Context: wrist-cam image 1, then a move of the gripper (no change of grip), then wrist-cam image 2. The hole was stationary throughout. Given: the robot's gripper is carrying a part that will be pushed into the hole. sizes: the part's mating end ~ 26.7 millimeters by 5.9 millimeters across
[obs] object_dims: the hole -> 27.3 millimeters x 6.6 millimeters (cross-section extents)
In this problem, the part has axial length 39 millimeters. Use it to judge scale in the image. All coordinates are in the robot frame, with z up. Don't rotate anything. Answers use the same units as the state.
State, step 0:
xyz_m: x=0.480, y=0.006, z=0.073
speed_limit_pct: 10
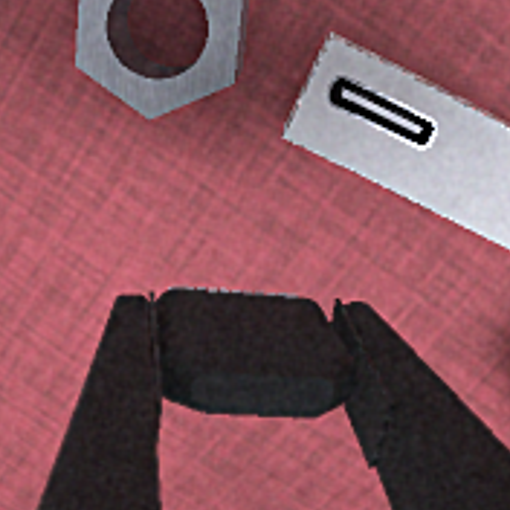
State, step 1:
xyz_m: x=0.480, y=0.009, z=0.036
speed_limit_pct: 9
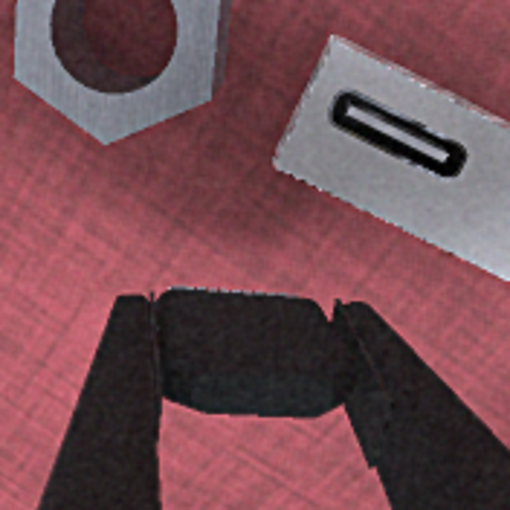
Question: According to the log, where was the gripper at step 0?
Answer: x=0.480, y=0.006, z=0.073
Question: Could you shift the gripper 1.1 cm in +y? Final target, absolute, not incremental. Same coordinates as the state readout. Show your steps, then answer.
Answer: Now at x=0.480, y=0.009, z=0.036
Move by x=0.000, y=0.011, z=0.000
x: 0.480 + 0.000 = 0.480
y: 0.009 + 0.011 = 0.020
z: 0.036 + 0.000 = 0.036
Answer: x=0.480, y=0.020, z=0.036
